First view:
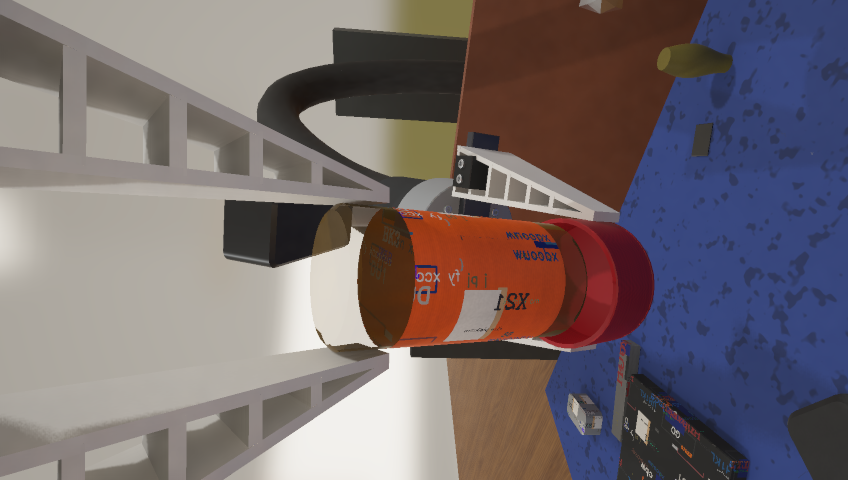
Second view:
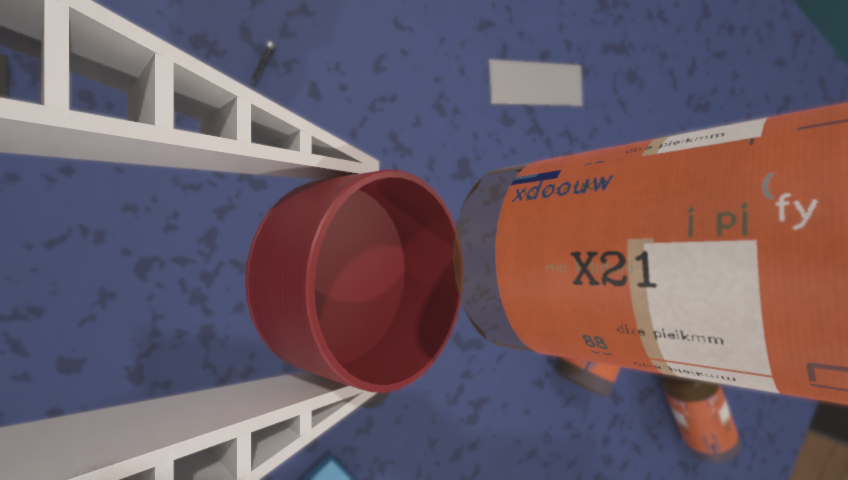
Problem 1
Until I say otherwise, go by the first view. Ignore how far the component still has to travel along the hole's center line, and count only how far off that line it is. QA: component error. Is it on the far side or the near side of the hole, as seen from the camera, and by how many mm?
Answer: Near side, 12.1 mm
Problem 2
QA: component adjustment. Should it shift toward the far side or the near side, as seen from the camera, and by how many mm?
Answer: Far side, 12.1 mm
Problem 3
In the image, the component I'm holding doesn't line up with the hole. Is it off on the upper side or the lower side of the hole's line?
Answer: upper
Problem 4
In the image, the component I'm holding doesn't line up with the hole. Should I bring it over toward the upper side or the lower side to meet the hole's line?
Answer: lower
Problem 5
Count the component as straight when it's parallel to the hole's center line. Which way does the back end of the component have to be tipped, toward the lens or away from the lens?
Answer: Toward the lens
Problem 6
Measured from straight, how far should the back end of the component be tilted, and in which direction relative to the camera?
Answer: 4°, toward the camera
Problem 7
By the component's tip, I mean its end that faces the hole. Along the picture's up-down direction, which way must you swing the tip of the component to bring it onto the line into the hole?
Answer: Upward
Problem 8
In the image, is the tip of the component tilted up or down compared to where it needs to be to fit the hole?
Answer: down
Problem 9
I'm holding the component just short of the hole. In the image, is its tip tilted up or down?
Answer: Down
